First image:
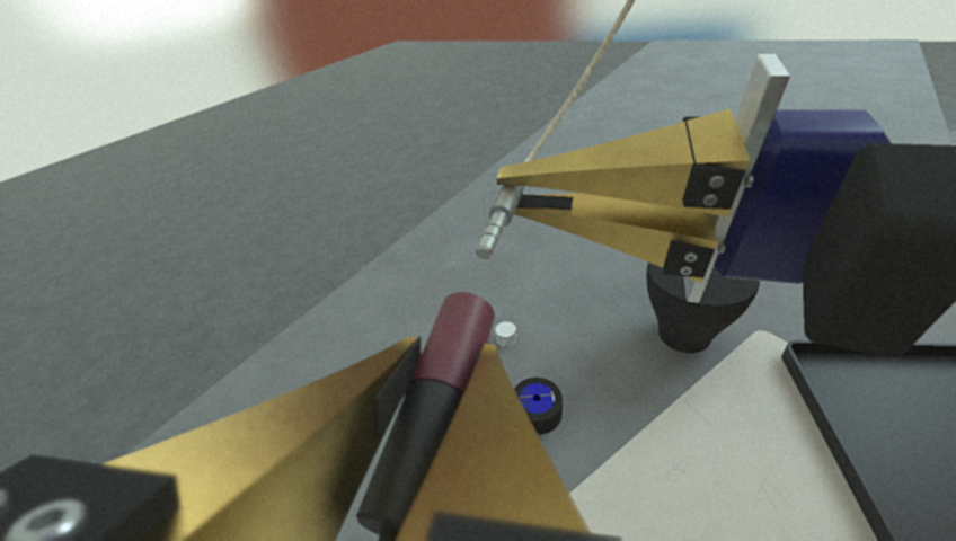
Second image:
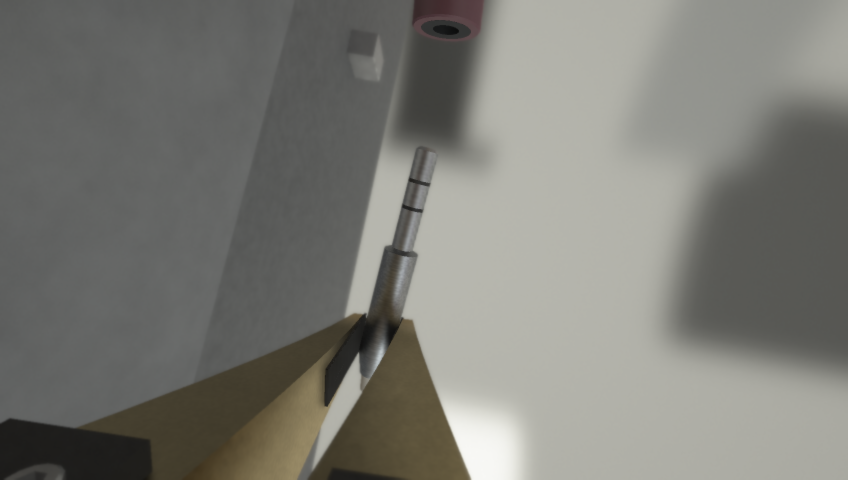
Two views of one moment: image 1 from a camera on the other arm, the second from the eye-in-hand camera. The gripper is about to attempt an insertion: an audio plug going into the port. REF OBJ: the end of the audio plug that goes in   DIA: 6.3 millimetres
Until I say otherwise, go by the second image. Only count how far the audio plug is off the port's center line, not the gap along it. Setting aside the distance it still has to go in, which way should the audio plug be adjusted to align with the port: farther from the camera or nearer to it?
Nearer
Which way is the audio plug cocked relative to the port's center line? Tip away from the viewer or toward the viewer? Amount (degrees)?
toward, 1°
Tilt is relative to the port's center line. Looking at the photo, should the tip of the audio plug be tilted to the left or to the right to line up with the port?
To the left.
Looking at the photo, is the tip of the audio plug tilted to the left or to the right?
To the right.
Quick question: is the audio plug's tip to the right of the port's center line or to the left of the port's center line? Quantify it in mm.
left, 1.4 mm
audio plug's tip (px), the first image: (483, 253)
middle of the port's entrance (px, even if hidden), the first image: (468, 310)
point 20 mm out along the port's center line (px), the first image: (483, 267)
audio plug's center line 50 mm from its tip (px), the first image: (509, 196)
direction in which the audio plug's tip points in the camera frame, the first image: [-0.25, 0.56, -0.79]
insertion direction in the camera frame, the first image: [-0.24, 0.68, -0.69]
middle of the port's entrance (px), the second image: (445, 30)
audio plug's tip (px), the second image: (428, 147)
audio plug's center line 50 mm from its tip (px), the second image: (385, 313)
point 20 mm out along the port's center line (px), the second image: (437, 112)
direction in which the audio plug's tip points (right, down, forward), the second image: [0.26, -0.94, -0.21]
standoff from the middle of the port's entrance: 29.0 mm
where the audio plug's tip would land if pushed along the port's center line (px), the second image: (440, 32)
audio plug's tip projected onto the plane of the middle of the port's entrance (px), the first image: (462, 312)
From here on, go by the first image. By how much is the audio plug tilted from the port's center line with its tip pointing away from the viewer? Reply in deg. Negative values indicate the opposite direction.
-8
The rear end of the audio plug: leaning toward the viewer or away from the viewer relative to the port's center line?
away
